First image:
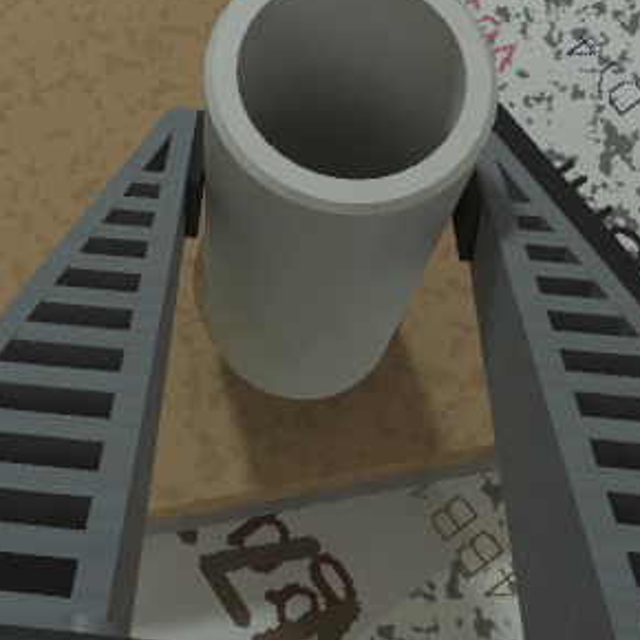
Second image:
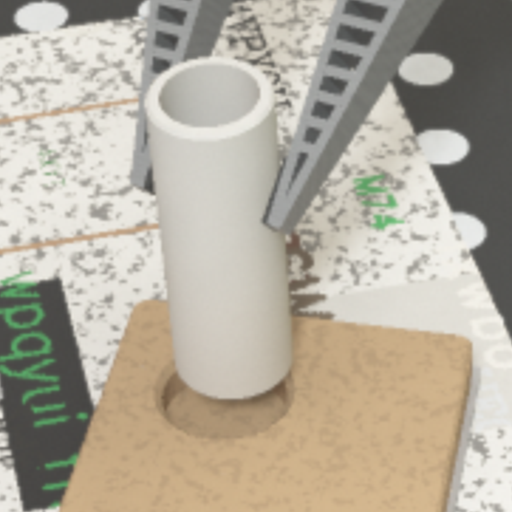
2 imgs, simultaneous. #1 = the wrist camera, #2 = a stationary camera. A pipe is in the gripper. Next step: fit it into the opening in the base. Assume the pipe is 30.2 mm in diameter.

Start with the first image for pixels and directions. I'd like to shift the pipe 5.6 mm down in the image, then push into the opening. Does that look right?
No. That move goes the wrong way. Swing the pipe's back end 3° down in the image, pivoting on its lower end. Move the pipe 5.6 mm up in the image. Then slide it straight in.

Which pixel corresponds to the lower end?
[300, 303]

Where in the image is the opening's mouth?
[300, 280]

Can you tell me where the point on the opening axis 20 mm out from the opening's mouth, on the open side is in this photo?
[307, 248]

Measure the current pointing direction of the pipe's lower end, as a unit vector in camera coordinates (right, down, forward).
[0.02, 0.47, 0.88]

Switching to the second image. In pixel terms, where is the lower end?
[234, 356]

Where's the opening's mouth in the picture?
[224, 390]

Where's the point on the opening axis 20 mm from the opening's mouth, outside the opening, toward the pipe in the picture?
[221, 331]

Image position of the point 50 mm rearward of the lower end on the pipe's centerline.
[220, 208]

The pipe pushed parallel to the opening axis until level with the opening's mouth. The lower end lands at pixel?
[234, 376]

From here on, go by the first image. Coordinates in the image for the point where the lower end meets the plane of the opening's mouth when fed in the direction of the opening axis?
[298, 313]

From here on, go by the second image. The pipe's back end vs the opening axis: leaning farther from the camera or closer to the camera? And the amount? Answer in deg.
closer, 3°

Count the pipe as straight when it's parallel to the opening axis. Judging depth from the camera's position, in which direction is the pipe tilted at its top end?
Toward the camera's position

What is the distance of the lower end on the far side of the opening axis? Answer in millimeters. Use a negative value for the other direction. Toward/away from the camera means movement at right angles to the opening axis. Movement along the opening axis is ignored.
4.9

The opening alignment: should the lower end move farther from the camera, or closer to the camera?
closer
